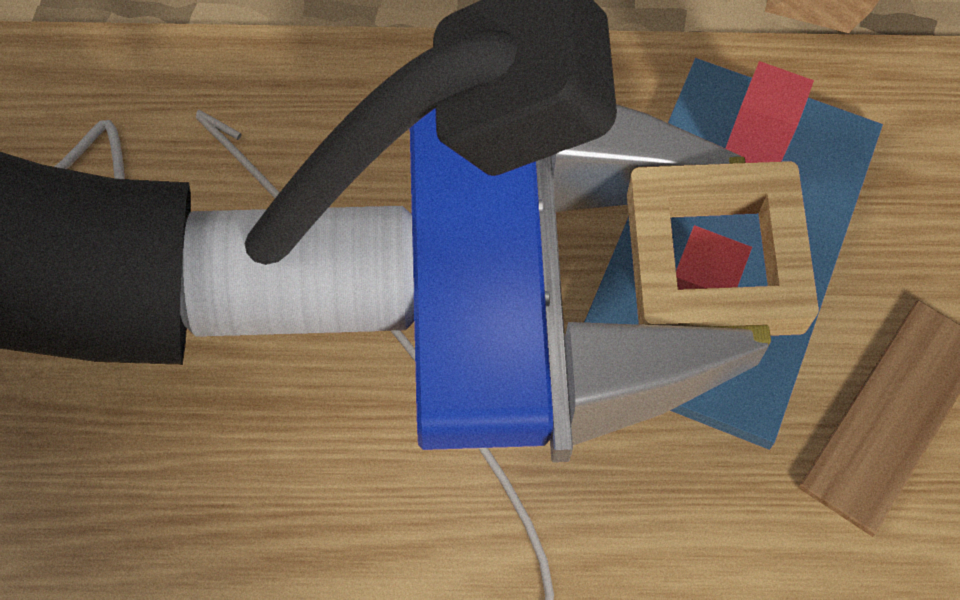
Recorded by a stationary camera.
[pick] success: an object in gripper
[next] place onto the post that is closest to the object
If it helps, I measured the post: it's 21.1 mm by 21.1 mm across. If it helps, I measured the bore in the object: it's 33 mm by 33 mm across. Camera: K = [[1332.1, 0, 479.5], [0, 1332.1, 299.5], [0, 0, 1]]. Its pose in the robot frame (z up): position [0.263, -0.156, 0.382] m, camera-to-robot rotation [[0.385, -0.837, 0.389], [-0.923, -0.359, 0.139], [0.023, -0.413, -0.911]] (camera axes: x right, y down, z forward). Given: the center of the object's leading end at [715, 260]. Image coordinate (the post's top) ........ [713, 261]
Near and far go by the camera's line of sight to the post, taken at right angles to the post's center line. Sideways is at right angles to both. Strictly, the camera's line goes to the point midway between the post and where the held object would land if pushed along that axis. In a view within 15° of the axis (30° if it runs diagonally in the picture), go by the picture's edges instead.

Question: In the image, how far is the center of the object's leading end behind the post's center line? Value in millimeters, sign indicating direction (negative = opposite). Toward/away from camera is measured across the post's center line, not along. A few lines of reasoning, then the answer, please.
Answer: Leading end at [715, 260], post at [713, 261]
Gap along the axis ≈ 3.4 mm
Pushed straight on, it lands at [713, 264]
Its miss has a component of 2.7 px toward the viewer
Scale that way ≈ 2.6 px/mm
Offset = 2.7 / 2.6 = 1.0 mm
Answer: -1.0
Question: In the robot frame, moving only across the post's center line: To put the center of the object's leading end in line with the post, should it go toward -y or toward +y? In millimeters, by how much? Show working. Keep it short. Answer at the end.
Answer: Move to the right ≈ -0.4 mm, along [-0.03, -1.00, 0.00]
Move away from the viewer ≈ 1.0 mm, along [1.00, -0.03, 0.00]
y: -0.4 × -1.0 + 1.0 × -0.03 = 0.4 mm
Answer: 0.4 mm +y
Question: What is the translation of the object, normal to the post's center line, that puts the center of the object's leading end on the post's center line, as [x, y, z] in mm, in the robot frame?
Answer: [1.1, 0.4, 0.0]
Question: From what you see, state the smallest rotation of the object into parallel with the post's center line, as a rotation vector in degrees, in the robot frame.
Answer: [0, 4, 0]
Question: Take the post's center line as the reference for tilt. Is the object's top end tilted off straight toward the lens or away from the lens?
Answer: Toward the lens, 4 degrees.
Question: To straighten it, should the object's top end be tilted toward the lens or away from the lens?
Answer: Away from the lens, 4 degrees.
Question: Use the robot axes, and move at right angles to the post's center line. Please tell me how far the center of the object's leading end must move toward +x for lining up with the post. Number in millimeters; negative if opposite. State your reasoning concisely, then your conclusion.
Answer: Move to the right ≈ -0.4 mm, along [-0.03, -1.00, 0.00]
Move away from the viewer ≈ 1.0 mm, along [1.00, -0.03, 0.00]
x: -0.4 × -0.03 + 1.0 × 1.0 = 1.0 mm
Answer: 1.0
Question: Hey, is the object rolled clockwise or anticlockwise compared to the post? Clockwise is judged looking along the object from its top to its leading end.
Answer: anticlockwise
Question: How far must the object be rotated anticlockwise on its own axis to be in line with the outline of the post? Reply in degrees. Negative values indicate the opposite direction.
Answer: -25
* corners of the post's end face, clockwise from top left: [694, 225], [752, 246], [733, 298], [674, 276]
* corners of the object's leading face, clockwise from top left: [626, 189], [787, 182], [808, 334], [640, 341]
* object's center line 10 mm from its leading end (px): [720, 248]
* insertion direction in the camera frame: [-0.02, 0.41, 0.91]
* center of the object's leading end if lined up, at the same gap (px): [715, 257]
